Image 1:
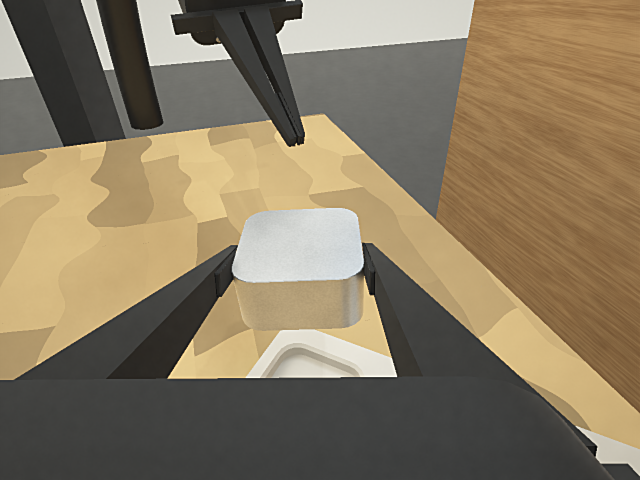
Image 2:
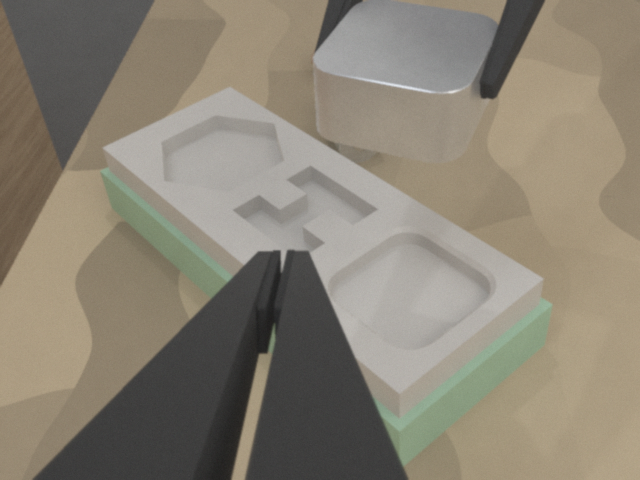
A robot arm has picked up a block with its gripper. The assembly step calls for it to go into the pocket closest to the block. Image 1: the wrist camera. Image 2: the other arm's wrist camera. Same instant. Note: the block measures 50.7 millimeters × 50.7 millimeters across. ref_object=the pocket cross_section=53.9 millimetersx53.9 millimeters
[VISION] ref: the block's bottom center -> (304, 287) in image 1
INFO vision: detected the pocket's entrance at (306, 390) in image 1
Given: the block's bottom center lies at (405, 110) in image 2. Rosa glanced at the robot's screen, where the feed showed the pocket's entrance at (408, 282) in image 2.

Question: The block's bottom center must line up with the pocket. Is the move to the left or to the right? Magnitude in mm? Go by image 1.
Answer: Left, 2.4 mm
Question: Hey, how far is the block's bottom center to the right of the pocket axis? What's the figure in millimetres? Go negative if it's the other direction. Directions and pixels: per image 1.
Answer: 2.4
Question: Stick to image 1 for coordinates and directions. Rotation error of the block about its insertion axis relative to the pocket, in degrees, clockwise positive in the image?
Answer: -26
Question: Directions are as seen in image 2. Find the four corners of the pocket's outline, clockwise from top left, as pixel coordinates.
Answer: (316, 282), (407, 221), (503, 283), (409, 355)
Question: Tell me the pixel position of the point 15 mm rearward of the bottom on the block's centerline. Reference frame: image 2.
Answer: (406, 71)
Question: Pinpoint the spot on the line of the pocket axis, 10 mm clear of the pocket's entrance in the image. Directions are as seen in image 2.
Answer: (408, 265)
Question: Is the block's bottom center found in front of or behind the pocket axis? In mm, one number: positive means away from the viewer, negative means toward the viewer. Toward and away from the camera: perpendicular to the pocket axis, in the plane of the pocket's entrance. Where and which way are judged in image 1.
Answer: -1.8
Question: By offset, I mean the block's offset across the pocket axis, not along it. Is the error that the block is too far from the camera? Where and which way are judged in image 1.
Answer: No
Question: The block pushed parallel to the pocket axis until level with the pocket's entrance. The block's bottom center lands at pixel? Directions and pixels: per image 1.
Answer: (311, 392)
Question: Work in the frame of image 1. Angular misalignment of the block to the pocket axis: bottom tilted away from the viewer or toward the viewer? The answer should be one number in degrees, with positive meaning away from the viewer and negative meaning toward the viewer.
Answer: -1
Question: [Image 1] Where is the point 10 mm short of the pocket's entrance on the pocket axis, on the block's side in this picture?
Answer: (305, 379)
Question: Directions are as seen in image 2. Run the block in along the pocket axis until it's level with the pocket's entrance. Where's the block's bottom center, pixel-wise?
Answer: (403, 278)
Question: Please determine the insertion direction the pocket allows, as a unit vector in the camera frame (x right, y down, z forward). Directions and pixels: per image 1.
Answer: [0.02, 0.81, 0.59]
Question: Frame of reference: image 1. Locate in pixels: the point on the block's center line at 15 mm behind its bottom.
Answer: (301, 261)
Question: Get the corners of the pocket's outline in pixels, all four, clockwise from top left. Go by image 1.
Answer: (289, 340), (367, 371), (328, 454), (240, 410)
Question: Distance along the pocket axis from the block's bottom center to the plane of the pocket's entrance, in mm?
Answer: 81.3 mm
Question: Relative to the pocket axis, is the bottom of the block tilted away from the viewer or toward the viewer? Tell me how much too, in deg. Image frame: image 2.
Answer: Away, 1 deg
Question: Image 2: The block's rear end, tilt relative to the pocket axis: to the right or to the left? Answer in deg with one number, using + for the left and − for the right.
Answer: -1
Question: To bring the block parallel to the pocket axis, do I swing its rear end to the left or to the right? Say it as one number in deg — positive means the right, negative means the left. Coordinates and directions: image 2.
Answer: -1
